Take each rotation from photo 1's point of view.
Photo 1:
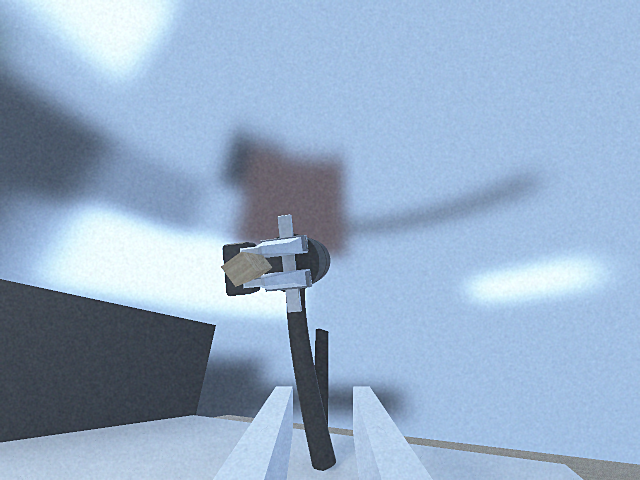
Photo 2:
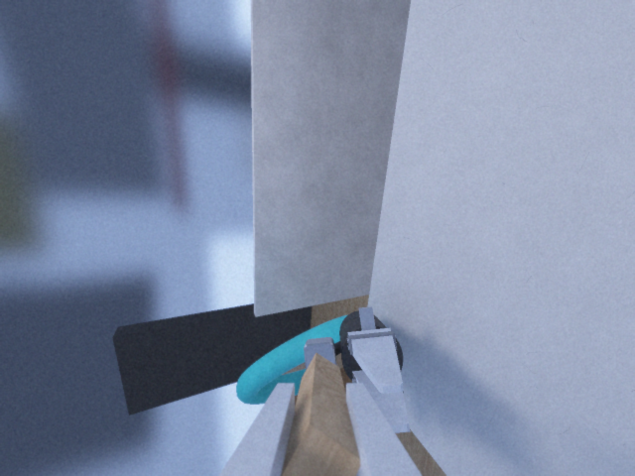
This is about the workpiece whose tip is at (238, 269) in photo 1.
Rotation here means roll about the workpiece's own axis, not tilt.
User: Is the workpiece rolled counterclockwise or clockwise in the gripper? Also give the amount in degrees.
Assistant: 31° counterclockwise
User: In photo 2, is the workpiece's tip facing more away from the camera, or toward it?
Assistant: away
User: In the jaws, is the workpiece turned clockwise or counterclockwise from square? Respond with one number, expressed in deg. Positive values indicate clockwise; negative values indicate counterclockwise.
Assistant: -31
